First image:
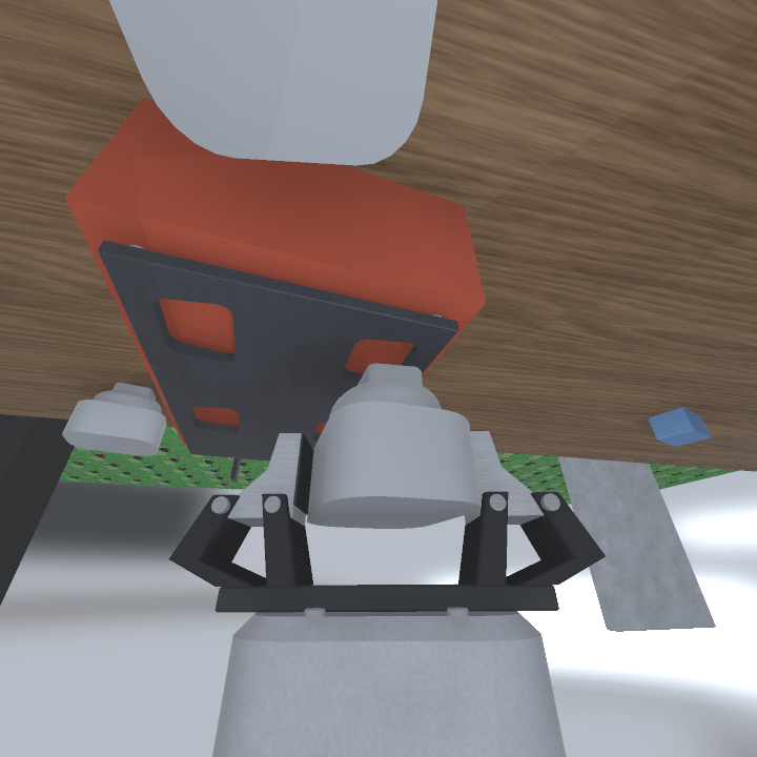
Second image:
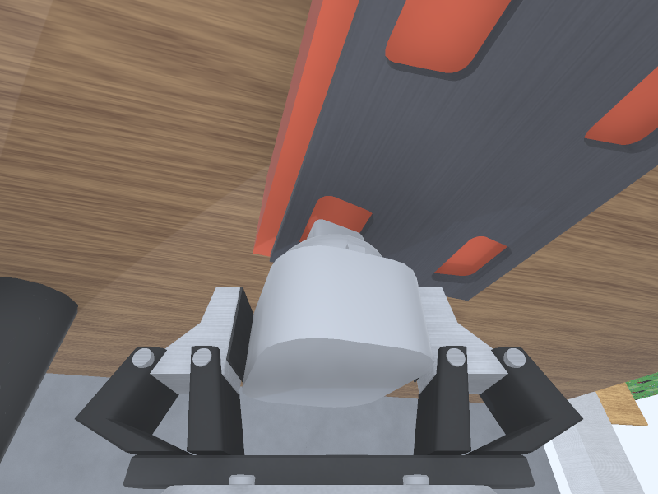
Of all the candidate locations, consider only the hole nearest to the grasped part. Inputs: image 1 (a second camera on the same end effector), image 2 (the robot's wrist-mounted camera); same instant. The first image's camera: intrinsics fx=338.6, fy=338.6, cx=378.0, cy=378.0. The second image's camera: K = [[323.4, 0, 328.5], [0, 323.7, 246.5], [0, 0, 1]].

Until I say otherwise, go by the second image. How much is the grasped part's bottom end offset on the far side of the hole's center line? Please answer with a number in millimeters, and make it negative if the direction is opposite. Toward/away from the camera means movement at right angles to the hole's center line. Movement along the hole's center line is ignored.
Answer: 0

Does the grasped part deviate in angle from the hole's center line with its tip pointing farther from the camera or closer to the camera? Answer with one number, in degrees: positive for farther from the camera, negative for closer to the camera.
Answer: 0

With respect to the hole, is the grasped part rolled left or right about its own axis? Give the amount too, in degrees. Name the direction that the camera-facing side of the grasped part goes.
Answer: 0 deg
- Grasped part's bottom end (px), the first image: (383, 383)
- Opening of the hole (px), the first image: (376, 364)
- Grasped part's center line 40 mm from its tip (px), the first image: (385, 491)
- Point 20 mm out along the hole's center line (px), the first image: (376, 410)
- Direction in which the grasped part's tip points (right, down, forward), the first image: [0.00, -0.86, 0.51]
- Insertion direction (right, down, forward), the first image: [0.00, -0.86, 0.51]
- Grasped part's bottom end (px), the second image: (328, 248)
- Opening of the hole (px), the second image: (335, 231)
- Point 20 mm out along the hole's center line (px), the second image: (335, 274)
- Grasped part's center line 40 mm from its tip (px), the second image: (328, 355)
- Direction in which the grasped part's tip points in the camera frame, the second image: [0.00, -0.78, 0.62]
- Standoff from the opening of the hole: 8 mm
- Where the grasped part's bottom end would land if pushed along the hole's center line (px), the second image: (328, 231)
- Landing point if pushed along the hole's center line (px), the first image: (383, 364)
